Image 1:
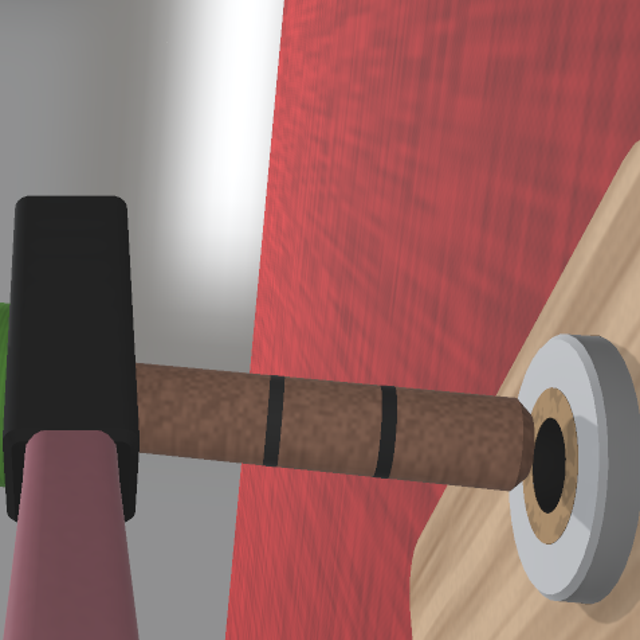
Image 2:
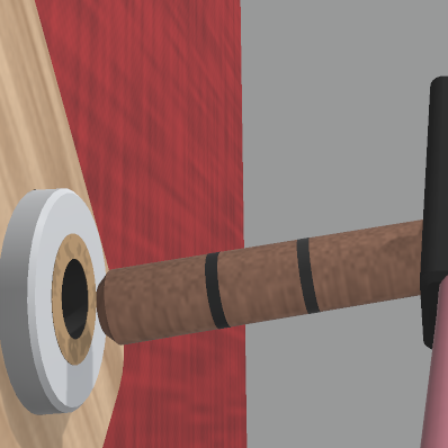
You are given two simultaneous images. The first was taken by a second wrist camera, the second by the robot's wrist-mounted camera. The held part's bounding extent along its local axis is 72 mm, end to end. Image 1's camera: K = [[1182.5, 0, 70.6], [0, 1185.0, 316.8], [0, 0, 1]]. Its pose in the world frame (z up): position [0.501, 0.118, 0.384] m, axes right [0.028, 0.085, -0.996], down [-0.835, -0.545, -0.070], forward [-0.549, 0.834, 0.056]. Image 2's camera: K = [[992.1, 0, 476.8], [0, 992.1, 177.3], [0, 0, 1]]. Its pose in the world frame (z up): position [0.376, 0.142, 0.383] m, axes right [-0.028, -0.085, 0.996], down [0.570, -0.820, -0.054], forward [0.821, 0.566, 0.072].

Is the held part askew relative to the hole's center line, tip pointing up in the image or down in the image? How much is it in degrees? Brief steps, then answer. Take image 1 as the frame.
Tip at (526, 445)
20 mm back along its center line: (230, 416)
If it were straight, that would be at (230, 423)
The difference has a component of 7.2 px up in the image
At about 14.43 px/mm, that's 7.2 / 14.43 = 0.5 mm
Its rear end leans asin(0.5 / 20) = 1° that way, so its tip points down in the image
So: 1° down
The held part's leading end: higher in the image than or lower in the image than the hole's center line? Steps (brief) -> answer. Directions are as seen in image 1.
Tip at (526, 445), hole at (549, 465)
Gap along the axis ≈ 1.9 mm
Pushed straight in, it lands at (556, 448)
Its miss has a component of 17.8 px up in the image
Scale that way ≈ 14.75 px/mm
Offset = 17.8 / 14.75 = 1.2 mm
So: Higher
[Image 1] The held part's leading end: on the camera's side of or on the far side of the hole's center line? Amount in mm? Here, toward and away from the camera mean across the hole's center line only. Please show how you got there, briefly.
Image 1: tip at (526, 445), hole at (549, 465)
Image 2: tip at (104, 309), hole at (74, 298)
Let g be the gap along the axis, d the offset away from image 1's camera, and s the offset downward in image 1
s ≈ -1.2 mm
In image 1 it looks 1.4 mm out along the axis: 0.94 g + 0.33 d = 1.4
In image 2 it looks 1.0 mm across the axis (down is positive): -0.99 d + 0.16 s = 1.0
Solving: g = 1.9 mm, d = -1.2 mm
So: 1.2 mm to the camera's side
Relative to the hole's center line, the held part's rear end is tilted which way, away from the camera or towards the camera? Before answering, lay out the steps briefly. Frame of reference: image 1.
Tip at (526, 445)
20 mm back along its center line: (230, 416)
If it were straight, that would be at (230, 423)
The difference has a component of 2.4 px away from the camera
At about 1.22 px/mm, that's 2.4 / 1.22 = 2.0 mm
Its rear end leans asin(2.0 / 20) = 6° that way, so its tip points towards the camera
So: Away
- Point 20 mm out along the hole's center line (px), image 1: (256, 443)
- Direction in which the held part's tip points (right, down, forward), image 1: [0.98, 0.09, -0.16]
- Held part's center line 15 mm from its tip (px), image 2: (285, 279)
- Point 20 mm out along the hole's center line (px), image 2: (321, 283)
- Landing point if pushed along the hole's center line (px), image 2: (80, 310)
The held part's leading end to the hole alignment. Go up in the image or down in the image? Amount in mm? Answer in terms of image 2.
1.0 mm up
